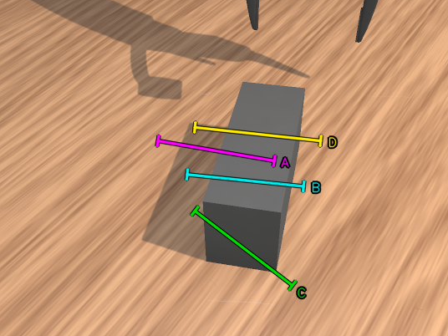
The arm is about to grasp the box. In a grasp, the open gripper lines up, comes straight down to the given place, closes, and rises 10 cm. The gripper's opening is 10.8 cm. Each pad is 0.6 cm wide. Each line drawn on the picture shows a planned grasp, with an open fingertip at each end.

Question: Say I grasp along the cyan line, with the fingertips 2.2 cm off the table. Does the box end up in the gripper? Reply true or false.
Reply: true
